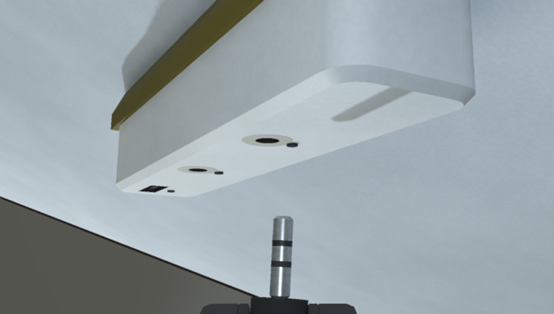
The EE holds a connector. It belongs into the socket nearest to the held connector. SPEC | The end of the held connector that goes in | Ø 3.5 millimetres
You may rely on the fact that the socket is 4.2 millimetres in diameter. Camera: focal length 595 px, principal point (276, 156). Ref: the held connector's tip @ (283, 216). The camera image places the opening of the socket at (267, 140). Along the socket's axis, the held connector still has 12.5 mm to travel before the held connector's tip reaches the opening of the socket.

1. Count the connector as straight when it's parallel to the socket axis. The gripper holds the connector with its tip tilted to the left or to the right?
The tip is tilted to the right.
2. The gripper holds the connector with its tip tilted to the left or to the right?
The tip is tilted to the right.
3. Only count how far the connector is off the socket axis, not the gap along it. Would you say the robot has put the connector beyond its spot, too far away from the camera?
Yes
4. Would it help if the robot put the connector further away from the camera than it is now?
No
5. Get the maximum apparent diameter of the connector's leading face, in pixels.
14
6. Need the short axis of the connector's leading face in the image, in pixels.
1
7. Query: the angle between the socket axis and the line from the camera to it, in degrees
77
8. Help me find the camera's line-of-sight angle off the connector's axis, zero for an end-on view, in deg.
85
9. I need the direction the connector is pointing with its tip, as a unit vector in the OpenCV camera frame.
[0.05, -0.98, 0.19]
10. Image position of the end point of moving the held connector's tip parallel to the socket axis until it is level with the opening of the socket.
(284, 146)
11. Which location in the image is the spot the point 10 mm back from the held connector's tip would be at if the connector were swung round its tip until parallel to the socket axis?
(283, 274)
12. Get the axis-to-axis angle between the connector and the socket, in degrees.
2
